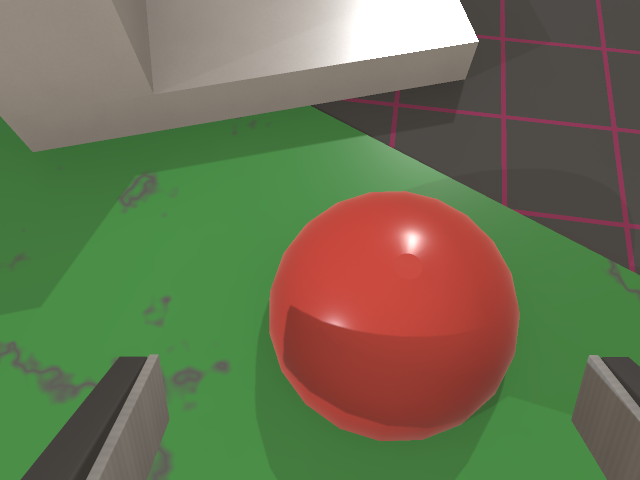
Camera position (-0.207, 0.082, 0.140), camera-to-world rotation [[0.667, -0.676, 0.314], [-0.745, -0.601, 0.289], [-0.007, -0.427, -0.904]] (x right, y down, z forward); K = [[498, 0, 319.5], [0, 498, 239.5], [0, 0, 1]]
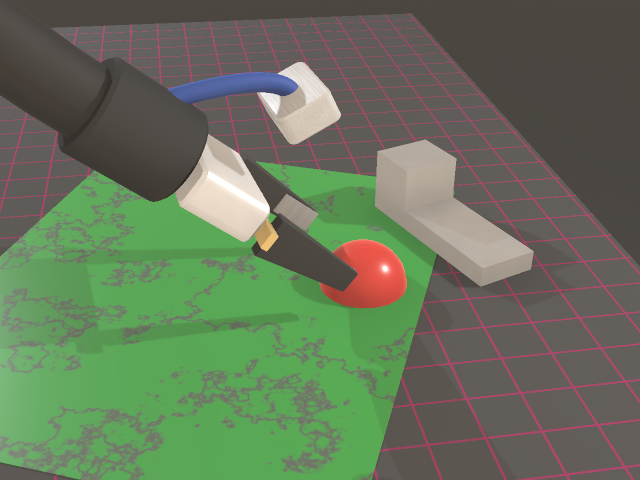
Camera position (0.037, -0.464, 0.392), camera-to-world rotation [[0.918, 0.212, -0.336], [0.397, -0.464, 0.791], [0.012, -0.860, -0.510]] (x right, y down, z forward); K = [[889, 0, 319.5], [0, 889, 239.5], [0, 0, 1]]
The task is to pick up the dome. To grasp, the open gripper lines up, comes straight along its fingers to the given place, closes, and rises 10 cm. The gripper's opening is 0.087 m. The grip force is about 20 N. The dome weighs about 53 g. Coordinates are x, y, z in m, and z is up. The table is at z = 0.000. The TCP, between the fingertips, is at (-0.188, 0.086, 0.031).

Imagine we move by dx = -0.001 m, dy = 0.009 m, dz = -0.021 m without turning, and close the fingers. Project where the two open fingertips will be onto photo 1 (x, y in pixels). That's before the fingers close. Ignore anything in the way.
(160, 378) and (504, 378)

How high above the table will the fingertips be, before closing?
0.011 m

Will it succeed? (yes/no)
no
